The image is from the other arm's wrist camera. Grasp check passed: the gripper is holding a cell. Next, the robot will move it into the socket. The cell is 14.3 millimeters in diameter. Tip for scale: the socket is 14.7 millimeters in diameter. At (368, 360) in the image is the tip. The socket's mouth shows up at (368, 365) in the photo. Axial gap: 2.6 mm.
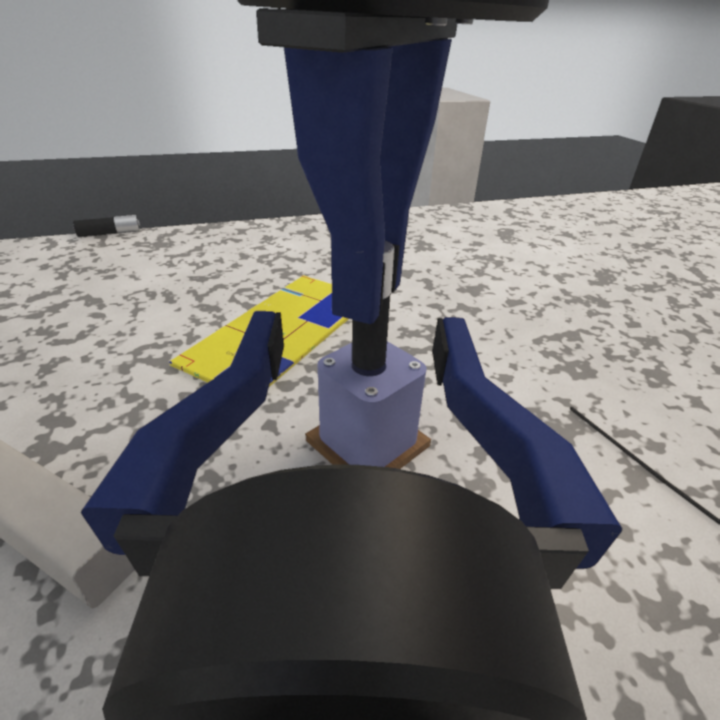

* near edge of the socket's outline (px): (368, 376)
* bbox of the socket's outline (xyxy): [351, 355, 386, 376]
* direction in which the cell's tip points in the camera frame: [-0.02, 0.80, 0.60]
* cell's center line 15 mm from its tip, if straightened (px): (370, 329)
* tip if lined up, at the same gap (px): (369, 360)
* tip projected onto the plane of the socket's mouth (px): (368, 365)

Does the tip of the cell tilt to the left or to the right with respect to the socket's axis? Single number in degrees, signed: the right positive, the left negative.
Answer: 0
